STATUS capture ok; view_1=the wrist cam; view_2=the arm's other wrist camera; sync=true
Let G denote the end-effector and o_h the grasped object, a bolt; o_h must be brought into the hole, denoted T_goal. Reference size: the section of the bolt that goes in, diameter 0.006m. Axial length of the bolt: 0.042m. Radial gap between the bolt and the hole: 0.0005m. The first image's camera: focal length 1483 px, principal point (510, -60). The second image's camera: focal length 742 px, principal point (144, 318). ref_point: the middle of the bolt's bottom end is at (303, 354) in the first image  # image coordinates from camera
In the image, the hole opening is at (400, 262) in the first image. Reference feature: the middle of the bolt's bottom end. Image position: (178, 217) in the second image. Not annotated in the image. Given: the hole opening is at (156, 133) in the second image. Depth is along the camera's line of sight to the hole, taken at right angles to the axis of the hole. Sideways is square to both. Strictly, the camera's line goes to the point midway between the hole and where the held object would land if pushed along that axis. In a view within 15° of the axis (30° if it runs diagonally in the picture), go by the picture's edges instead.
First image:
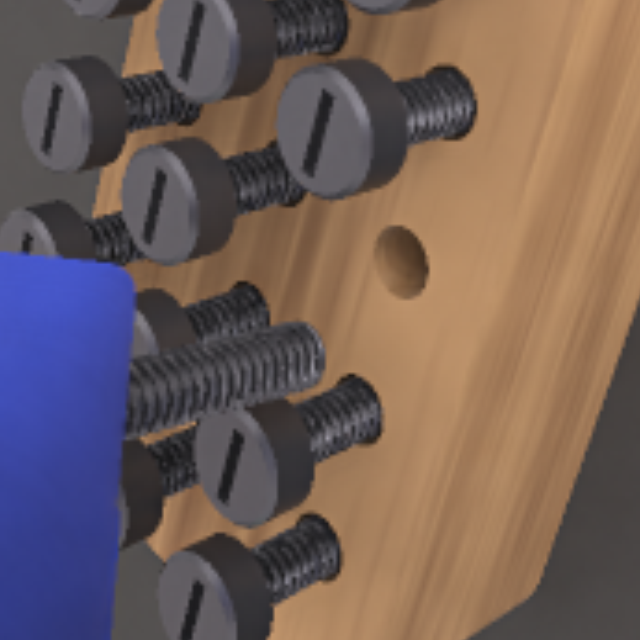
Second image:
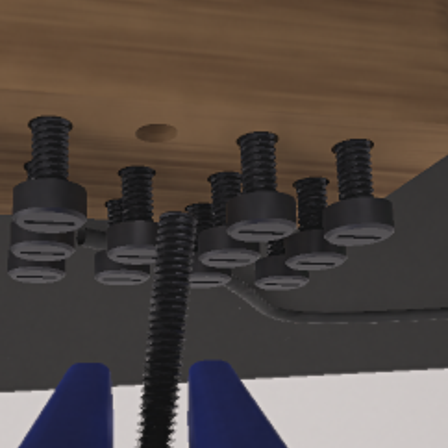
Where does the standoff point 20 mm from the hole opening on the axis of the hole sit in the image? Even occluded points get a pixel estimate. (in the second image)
(159, 252)
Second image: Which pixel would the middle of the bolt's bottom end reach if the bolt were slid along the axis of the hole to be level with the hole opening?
(175, 122)
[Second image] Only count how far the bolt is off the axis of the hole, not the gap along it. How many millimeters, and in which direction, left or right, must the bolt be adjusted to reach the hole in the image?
3.1 mm, left
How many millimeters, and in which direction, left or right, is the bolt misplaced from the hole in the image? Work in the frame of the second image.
3.1 mm, right
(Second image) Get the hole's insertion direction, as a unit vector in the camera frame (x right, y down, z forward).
[-0.02, -0.98, 0.19]
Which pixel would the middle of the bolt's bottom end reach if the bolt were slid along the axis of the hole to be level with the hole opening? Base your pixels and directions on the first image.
(427, 305)
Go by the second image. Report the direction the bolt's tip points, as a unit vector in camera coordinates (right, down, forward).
[0.11, -0.97, 0.21]
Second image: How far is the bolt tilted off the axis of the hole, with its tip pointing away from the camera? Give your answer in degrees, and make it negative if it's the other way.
1
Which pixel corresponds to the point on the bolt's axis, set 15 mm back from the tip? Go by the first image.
(165, 389)
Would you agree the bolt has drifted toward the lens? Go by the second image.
Yes
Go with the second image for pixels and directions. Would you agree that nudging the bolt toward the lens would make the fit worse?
Yes
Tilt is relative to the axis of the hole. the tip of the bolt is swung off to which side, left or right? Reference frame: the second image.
right
